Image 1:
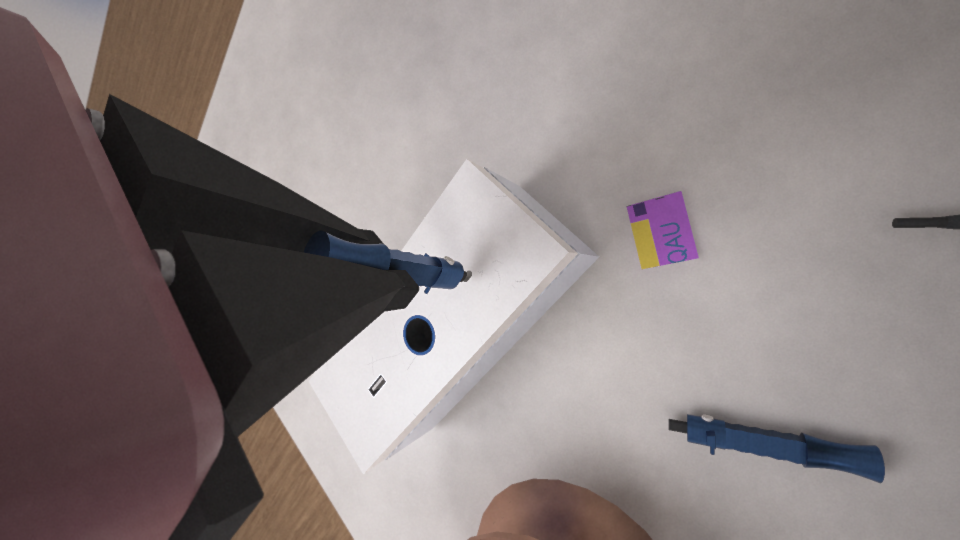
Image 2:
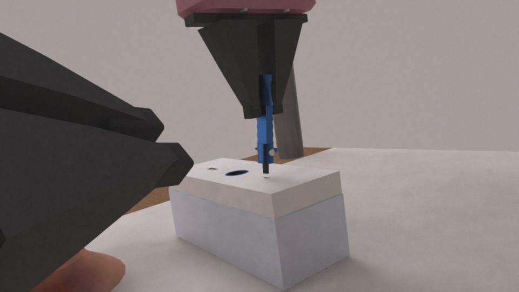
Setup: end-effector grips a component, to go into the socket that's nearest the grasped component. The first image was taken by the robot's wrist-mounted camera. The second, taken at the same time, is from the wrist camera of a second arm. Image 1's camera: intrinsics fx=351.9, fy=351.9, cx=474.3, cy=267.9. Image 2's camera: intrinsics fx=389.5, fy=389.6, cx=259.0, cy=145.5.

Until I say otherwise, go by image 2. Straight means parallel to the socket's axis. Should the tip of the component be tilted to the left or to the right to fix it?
The tip should be tilted to the right.
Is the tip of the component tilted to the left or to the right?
The tip is tilted to the left.
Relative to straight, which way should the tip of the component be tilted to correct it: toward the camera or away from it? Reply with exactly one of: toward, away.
away
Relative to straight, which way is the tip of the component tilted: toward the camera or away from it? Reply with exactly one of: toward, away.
toward
